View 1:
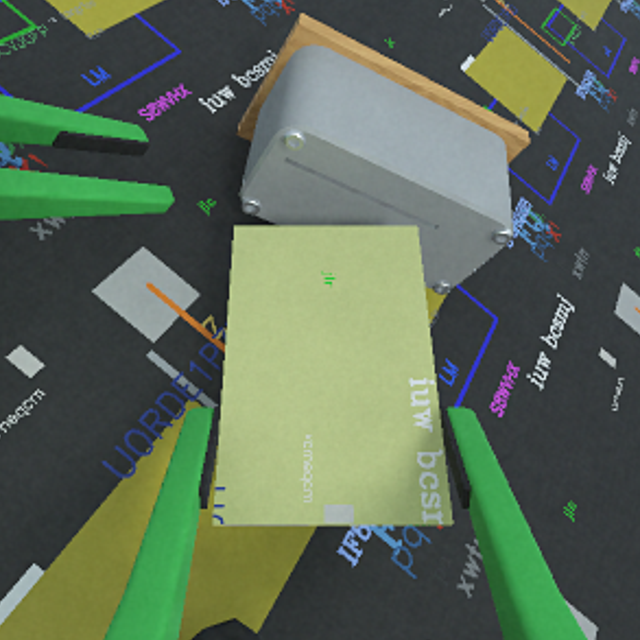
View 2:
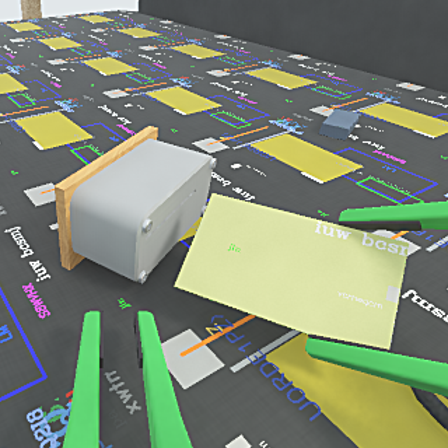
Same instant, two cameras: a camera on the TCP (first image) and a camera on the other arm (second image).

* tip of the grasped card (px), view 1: [325, 226]
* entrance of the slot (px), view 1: [363, 195]
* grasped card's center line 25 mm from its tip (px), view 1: [327, 297]
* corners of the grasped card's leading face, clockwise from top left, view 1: [238, 225], [412, 225], [412, 227], [239, 227]
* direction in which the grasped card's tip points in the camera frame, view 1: [0.00, -0.82, 0.57]
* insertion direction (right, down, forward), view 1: [0.12, -0.78, 0.61]
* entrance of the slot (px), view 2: [172, 212]
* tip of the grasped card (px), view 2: [194, 237]
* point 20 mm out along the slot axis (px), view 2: [208, 225]
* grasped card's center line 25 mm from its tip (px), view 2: [246, 253]
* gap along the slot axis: 18 mm
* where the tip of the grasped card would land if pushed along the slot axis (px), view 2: [162, 225]
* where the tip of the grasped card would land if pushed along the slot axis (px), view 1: [331, 185]
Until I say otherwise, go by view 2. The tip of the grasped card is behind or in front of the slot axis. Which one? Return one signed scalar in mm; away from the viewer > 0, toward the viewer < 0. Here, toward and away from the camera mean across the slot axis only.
-7
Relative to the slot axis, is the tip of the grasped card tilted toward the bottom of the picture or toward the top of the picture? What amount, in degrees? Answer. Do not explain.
5° down
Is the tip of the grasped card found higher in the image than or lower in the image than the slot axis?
lower
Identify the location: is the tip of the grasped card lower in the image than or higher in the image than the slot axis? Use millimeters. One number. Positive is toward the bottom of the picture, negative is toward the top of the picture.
8
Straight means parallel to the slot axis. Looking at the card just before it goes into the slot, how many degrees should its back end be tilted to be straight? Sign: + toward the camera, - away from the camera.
+6°
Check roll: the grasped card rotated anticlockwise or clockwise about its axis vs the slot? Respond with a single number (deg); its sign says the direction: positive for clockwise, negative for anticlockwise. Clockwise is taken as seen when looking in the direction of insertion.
-26
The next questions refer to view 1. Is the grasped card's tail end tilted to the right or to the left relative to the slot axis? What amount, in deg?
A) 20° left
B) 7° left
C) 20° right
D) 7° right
D
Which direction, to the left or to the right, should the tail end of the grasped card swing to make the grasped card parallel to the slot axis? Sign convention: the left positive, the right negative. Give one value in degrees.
7
